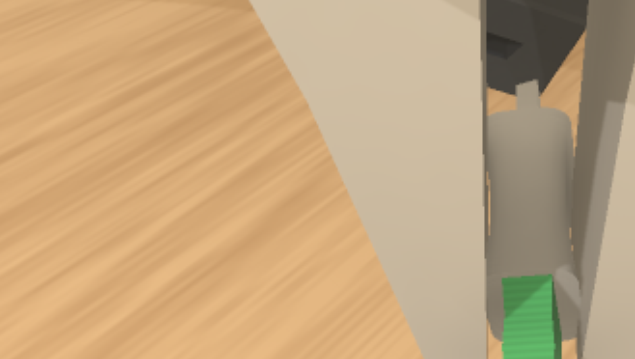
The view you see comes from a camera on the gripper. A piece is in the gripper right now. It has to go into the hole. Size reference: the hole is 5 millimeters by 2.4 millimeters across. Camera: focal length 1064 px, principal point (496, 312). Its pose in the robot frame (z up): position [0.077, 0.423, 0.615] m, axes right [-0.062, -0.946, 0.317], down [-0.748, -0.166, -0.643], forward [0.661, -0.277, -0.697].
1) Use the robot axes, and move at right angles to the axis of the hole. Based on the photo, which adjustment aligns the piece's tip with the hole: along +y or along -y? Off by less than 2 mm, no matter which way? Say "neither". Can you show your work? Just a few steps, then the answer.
Move right ≈ -3.1 mm, along [-0.07, -0.94, 0.33]
Move farther from the camera ≈ -0.1 mm, along [0.18, -0.34, -0.92]
y: -3.1 × -0.94 + -0.1 × -0.34 = 2.9 mm
So: +y
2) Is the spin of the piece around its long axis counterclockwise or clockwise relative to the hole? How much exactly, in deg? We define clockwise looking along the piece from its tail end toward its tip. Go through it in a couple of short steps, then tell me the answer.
Across its tip, its midline runs from (518, 97) to (539, 95)
Matched to the hole, that would run from (524, 103) to (533, 89)
So it's rolled about 59° clockwise
So: 59° clockwise
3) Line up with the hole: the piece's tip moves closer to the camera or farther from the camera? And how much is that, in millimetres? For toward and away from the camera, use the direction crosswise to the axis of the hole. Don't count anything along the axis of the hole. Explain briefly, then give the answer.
Tip at (528, 96), hole at (493, 44)
Gap along the axis ≈ 6.2 mm
Pushed straight in, it lands at (527, 44)
Its miss has a component of 0.5 px farther from the camera
Scale that way ≈ 8.16 px/mm
Offset = 0.5 / 8.16 = 0.1 mm
So: 0.1 mm closer
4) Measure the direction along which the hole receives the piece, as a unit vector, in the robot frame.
[0.98, 0.00, 0.19]
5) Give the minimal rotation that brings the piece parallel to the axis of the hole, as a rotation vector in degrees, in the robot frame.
[0, 0, 0]
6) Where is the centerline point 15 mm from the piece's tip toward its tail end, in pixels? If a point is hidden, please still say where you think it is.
(531, 239)
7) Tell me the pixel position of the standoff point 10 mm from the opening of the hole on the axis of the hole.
(493, 130)
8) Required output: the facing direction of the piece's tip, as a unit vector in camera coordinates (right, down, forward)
[0.00, -0.86, 0.51]
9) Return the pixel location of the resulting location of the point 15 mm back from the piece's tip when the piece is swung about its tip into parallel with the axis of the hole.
(531, 239)
